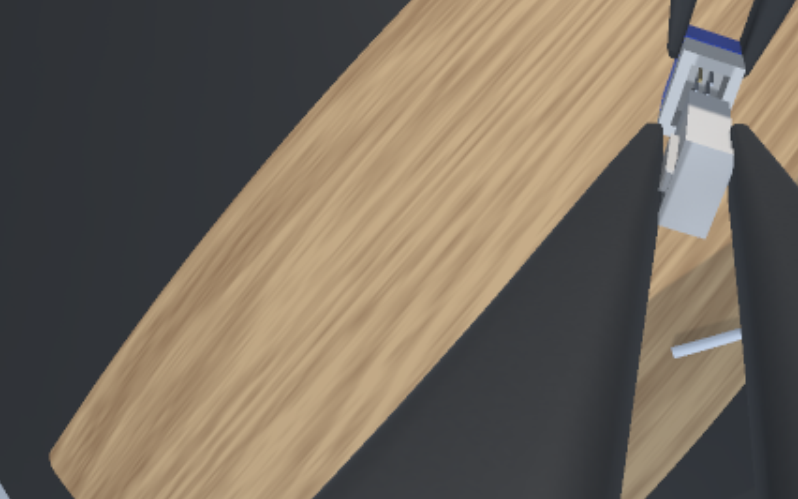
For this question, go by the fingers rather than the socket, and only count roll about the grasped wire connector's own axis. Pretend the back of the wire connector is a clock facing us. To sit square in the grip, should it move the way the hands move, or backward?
It should move backward, 18°.
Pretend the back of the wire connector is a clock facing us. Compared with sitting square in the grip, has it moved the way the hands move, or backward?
It has moved the way the hands move, 18°.
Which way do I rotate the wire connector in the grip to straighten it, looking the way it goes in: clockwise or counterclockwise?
counterclockwise
